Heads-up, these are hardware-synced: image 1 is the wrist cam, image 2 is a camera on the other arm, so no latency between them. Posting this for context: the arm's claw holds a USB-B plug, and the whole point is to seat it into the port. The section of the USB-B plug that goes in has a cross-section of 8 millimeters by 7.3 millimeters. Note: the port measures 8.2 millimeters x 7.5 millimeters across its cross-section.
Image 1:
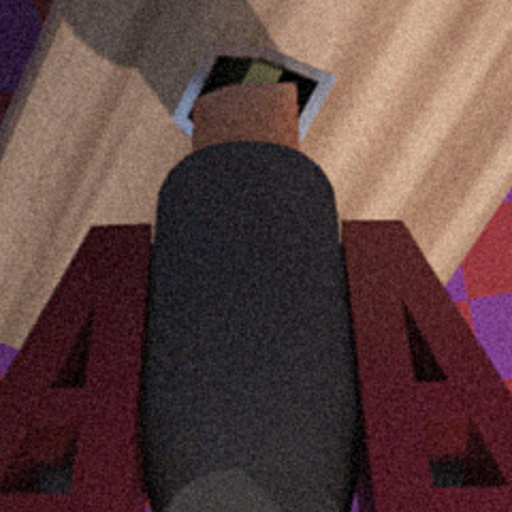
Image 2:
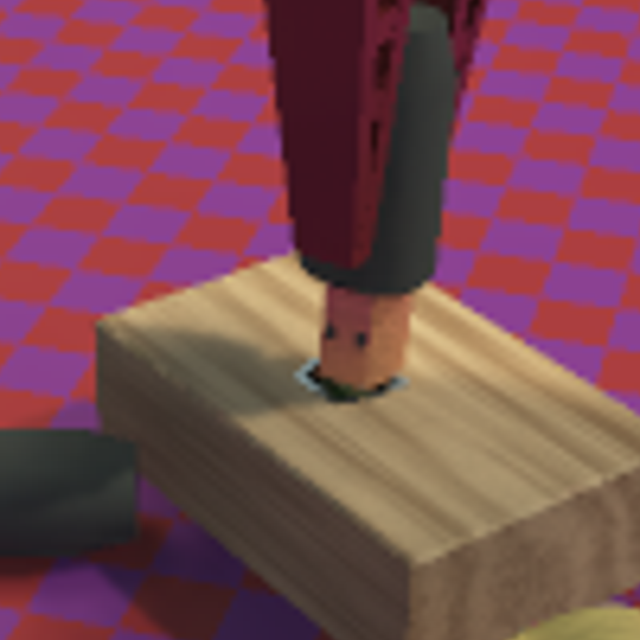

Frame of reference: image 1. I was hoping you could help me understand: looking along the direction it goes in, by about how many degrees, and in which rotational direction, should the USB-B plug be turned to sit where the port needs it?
25° clockwise
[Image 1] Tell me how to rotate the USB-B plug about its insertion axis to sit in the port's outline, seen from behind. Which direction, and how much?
Clockwise, 25 degrees
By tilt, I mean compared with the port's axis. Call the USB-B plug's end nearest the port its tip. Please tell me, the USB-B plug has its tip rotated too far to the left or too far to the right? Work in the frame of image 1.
Too far to the left.
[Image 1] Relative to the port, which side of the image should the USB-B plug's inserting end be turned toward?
Right
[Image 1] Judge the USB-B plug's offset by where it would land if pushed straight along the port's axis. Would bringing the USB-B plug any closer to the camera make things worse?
No
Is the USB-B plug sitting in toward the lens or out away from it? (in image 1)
out
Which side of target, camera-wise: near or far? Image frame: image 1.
Far.
